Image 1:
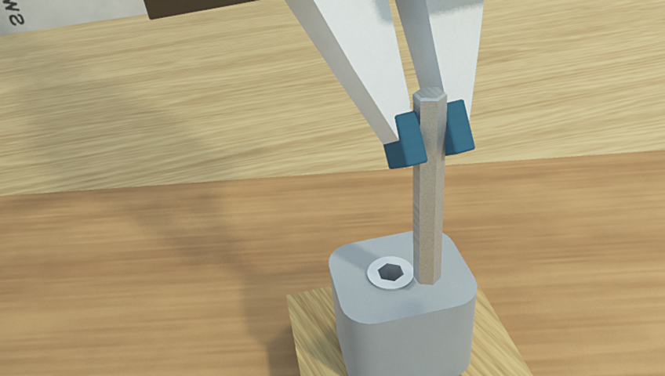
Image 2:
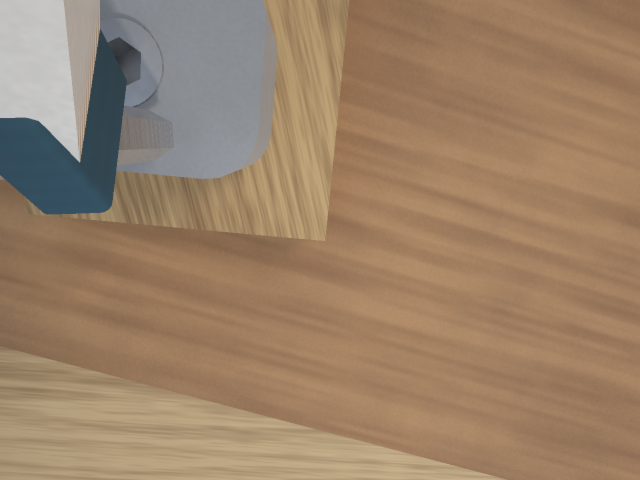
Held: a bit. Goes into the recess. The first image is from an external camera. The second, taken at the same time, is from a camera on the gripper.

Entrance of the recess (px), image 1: (390, 272)
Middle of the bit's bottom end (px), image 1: (426, 277)
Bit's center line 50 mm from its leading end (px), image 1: (429, 148)
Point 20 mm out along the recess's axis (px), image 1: (389, 228)
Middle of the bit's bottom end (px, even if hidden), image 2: (152, 135)
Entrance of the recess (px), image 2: (118, 63)
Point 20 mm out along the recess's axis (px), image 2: (72, 44)
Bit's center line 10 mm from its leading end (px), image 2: (135, 135)
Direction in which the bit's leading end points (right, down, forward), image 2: [-0.04, -0.19, 0.98]
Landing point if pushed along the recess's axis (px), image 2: (162, 136)
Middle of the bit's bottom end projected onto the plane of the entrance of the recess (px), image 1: (426, 292)
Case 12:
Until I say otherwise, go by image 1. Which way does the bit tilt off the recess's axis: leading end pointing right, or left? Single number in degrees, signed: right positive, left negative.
0
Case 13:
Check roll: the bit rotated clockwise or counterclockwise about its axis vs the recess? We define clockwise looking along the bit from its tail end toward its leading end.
Counterclockwise
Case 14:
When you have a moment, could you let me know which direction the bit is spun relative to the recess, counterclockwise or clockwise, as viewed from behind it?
Counterclockwise
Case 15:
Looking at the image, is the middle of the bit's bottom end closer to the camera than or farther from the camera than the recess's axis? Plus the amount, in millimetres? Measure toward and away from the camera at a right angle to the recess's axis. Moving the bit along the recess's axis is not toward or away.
Closer, 9.6 mm
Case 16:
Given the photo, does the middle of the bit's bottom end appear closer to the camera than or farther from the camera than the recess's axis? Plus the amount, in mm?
Closer, 9.6 mm
